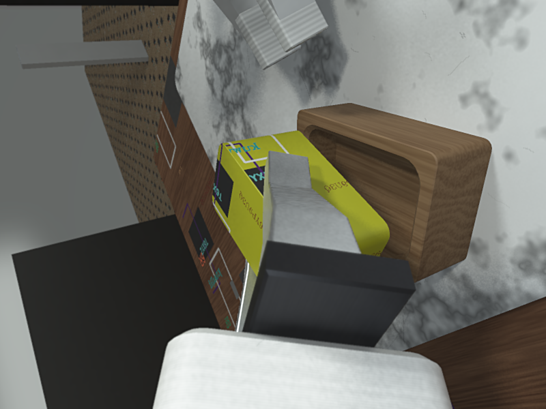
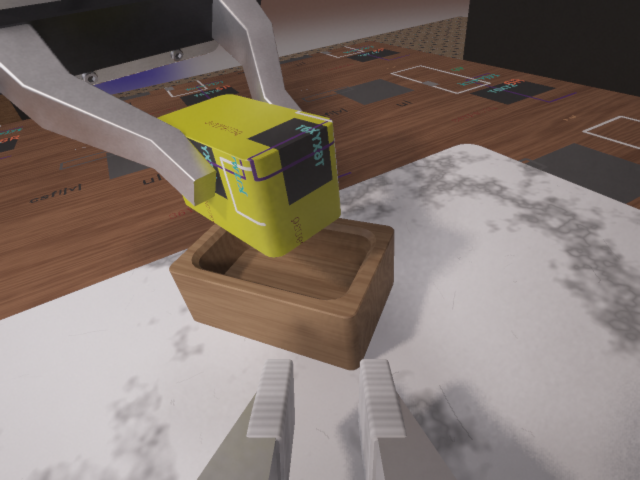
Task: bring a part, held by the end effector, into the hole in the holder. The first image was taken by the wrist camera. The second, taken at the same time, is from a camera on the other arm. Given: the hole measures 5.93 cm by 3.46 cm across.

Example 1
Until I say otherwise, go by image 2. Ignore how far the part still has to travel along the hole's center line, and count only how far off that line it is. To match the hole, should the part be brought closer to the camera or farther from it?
Closer
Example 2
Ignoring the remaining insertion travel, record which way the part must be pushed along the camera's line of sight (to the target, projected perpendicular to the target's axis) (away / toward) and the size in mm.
Toward, 4.3 mm
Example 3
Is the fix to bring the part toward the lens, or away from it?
Toward the lens, 4.3 mm.
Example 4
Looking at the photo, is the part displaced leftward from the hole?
Yes
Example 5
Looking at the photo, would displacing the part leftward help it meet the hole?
No
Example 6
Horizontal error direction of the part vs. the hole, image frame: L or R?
L
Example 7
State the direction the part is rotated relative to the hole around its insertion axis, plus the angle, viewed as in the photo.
clockwise, 21°
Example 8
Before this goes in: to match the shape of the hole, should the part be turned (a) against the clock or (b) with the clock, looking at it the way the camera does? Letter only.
a
